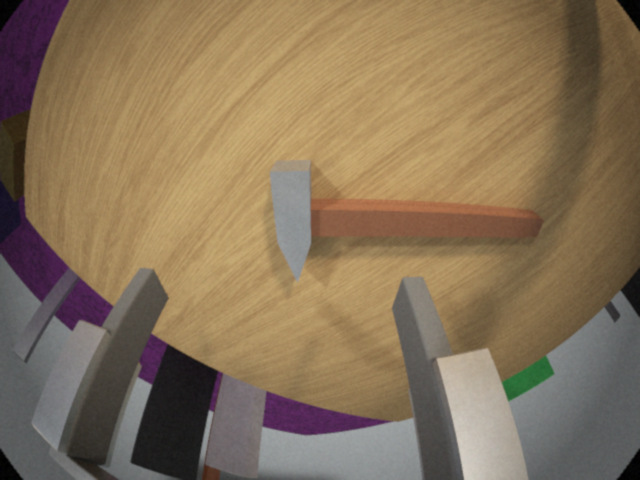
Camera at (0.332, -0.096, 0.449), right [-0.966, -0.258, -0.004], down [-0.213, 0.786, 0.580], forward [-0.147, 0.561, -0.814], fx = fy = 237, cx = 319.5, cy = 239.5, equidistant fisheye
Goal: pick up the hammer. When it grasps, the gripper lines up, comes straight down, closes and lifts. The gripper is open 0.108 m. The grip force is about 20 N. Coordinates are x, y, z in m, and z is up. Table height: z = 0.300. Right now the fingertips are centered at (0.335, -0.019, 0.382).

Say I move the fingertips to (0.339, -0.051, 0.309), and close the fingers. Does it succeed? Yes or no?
Yes
